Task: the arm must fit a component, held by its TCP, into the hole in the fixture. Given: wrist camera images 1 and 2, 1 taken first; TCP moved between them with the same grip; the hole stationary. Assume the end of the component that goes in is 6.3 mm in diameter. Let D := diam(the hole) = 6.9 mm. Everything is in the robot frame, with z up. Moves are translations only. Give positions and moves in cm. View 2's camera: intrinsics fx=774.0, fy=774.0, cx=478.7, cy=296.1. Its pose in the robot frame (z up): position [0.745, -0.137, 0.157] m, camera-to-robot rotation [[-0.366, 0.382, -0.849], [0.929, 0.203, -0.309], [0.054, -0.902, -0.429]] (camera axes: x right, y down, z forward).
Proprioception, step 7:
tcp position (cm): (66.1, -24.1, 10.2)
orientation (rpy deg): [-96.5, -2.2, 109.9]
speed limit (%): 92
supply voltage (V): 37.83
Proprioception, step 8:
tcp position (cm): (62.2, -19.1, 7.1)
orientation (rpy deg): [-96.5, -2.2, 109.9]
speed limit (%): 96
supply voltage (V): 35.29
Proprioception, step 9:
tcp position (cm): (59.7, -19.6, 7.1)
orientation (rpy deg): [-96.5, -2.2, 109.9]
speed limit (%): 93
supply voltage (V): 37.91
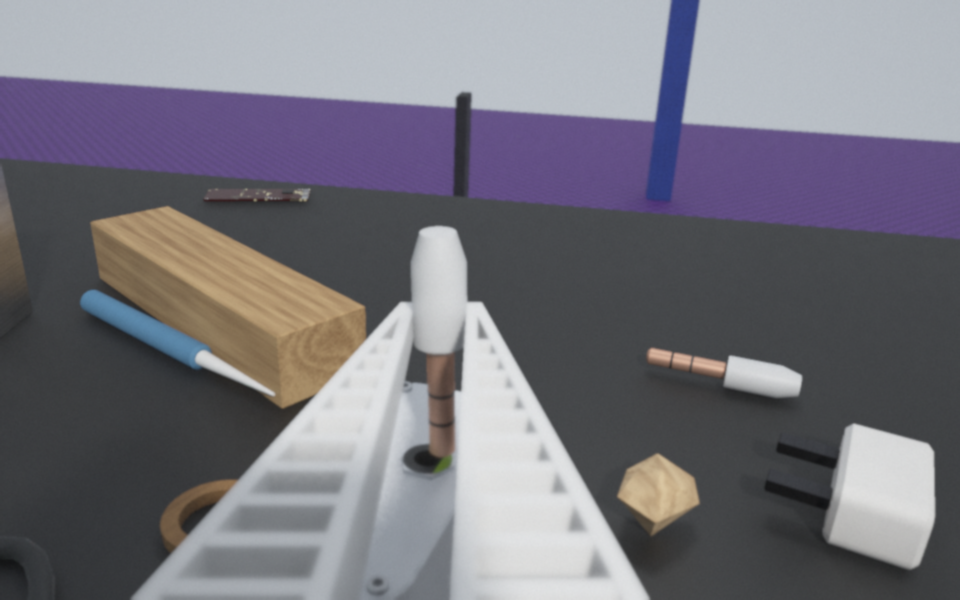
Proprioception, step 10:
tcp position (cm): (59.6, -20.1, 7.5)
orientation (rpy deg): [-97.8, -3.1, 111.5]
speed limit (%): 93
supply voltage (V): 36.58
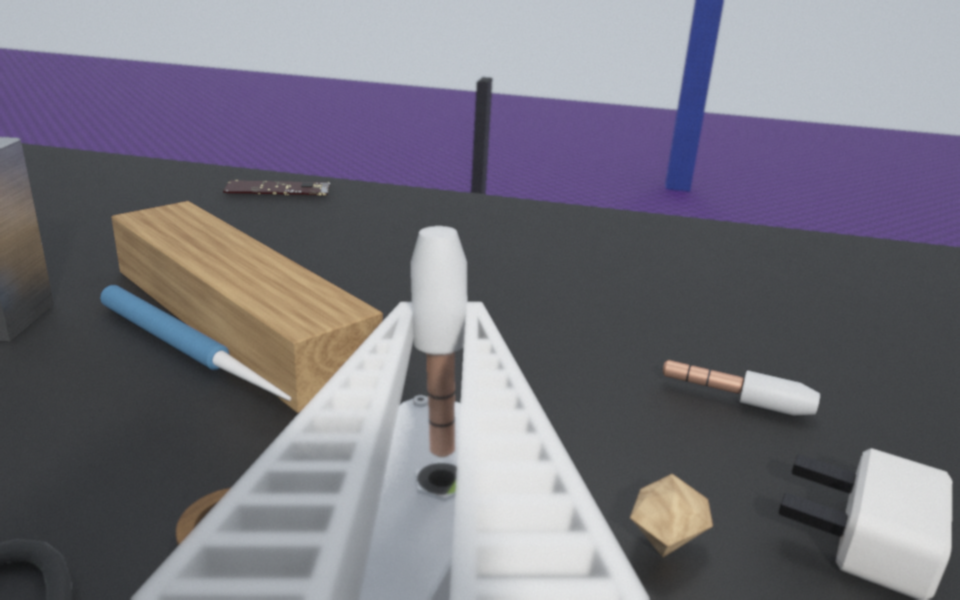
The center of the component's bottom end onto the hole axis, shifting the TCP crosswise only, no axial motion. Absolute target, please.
(59.8, -20.0, 7.5)

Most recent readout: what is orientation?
[-97.8, -3.1, 111.5]
